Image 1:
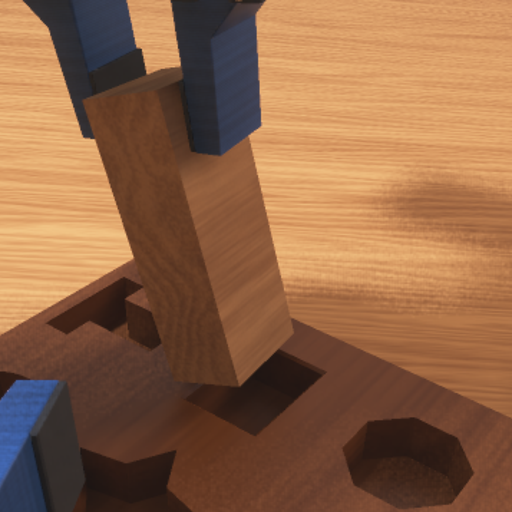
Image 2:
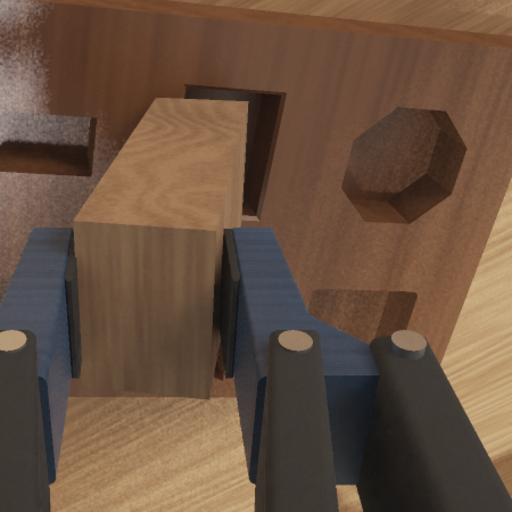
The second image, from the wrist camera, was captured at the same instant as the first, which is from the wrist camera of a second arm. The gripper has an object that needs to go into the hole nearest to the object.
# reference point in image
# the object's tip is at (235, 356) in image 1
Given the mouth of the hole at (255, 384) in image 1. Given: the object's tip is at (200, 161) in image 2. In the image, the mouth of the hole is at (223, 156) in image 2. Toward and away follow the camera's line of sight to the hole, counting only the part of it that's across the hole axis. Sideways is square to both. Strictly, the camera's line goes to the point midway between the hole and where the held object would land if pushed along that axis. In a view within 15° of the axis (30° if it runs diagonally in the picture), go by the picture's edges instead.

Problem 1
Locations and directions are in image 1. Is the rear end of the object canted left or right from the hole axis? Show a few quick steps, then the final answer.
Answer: Tip at (235, 356)
50 mm back along its center line: (190, 193)
If it were straight, that would be at (236, 203)
The difference has a component of 48.1 px left
At about 3.82 px/mm, that's 48.1 / 3.82 = 12.6 mm
Its rear end leans asin(12.6 / 50) = 15° that way, so its tip points right
Answer: Left

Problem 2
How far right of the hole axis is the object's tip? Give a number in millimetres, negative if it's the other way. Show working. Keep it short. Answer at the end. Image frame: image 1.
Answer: Tip at (235, 356), hole at (255, 384)
Gap along the axis ≈ 6.4 mm
Pushed straight in, it lands at (235, 372)
Its miss has a component of 20.2 px left
Scale that way ≈ 3.29 px/mm
Offset = 20.2 / 3.29 = 6.1 mm
Answer: -6.1

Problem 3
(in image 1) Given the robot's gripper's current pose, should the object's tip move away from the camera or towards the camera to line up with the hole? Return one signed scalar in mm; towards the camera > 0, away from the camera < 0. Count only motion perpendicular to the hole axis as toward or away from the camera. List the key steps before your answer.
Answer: Image 1: tip at (235, 356), hole at (255, 384)
Image 2: tip at (200, 161), hole at (223, 156)
Let g be the gap along the axis, d the offset away from image 1's camera, and s the offset to the right in image 1
s ≈ -6.1 mm
In image 1 it looks 8.1 mm out along the axis: 0.77 g + 0.64 d + 0.01 s = 8.1
In image 2 it looks -2.1 mm out along the axis: 0.43 g - 0.9 d + 0.04 s = -2.1
Solving: g = 6.4 mm, d = 5.1 mm
Answer: 5.1

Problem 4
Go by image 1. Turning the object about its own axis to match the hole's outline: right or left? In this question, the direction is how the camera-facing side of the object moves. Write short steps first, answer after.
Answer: Across its tip, its midline runs from (204, 354) to (268, 358)
Matched to the hole, that would run from (207, 352) to (265, 361)
So it's rolled about 7° right
Answer: Left

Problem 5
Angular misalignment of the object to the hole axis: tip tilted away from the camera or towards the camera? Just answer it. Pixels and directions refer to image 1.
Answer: Towards

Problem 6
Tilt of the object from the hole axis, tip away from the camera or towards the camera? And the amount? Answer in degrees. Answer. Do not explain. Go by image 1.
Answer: 12° towards
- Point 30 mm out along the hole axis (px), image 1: (257, 301)
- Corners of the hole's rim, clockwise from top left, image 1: (184, 396), (256, 340), (322, 372), (254, 433)
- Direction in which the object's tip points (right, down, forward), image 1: [0.19, 0.83, 0.52]
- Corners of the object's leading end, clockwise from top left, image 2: (156, 97), (248, 101), (241, 222), (156, 216)
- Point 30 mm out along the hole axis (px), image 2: (252, 203)
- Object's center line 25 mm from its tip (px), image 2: (187, 197)
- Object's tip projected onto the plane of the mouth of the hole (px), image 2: (195, 153)

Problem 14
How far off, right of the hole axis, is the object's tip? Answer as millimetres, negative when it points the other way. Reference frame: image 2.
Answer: -6.1
